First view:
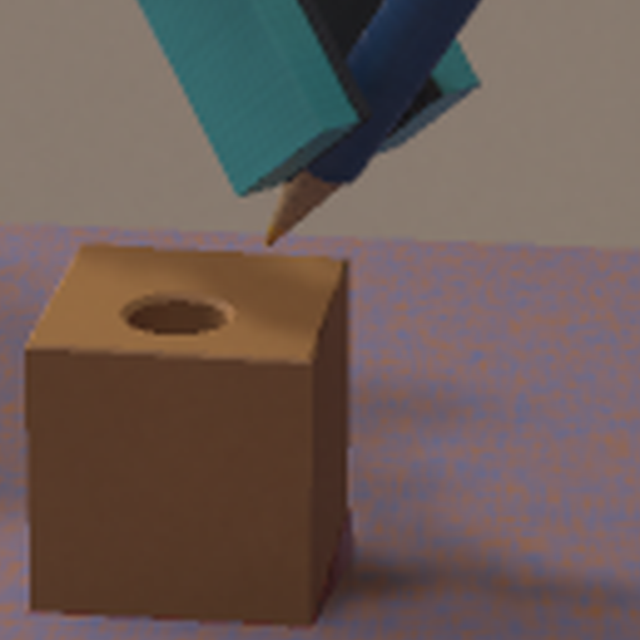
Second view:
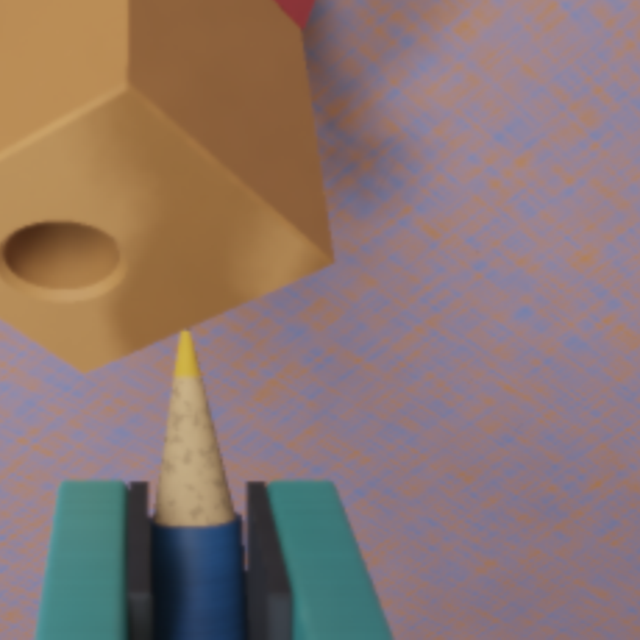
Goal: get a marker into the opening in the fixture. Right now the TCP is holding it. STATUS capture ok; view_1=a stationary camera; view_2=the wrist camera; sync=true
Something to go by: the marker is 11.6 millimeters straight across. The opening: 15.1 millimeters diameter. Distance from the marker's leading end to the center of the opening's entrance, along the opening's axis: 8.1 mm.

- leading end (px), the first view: [267, 243]
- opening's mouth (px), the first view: [177, 313]
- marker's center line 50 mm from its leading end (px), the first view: [410, 34]
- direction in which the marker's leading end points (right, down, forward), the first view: [-0.52, 0.61, 0.60]
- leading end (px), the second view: [185, 330]
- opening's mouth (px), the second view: [61, 262]
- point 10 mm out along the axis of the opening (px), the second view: [57, 331]
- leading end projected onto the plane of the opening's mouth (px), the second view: [183, 276]
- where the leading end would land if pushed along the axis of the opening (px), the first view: [267, 291]
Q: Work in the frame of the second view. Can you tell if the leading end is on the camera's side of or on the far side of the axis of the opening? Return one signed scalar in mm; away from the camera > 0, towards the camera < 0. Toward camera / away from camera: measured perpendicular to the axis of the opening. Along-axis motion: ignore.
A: 2.6
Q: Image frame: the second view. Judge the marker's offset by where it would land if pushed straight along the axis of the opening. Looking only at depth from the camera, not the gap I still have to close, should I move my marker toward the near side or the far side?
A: Toward the near side.
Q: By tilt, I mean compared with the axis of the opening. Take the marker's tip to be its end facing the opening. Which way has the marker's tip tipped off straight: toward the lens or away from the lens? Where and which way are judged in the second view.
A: Toward the lens, by 35°.
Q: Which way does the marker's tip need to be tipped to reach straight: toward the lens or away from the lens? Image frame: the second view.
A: Away from the lens, by 35°.
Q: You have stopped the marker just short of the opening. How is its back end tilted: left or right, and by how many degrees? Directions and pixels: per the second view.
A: Right, 3°
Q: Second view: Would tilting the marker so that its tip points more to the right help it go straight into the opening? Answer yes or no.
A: yes
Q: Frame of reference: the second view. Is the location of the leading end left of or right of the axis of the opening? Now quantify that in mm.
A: right, 15.8 mm
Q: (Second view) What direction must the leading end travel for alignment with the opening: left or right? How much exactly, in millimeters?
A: left, 15.8 mm
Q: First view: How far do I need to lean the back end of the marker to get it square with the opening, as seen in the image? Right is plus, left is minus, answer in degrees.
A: -24°
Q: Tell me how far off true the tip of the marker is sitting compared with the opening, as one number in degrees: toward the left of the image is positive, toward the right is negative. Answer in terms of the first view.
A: 24°
